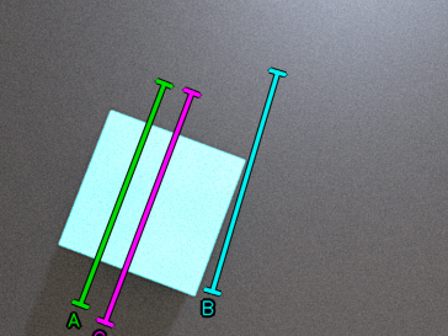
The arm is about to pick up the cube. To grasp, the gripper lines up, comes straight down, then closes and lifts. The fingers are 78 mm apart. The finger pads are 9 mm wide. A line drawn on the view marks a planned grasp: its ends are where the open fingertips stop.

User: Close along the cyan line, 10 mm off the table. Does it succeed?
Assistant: No.
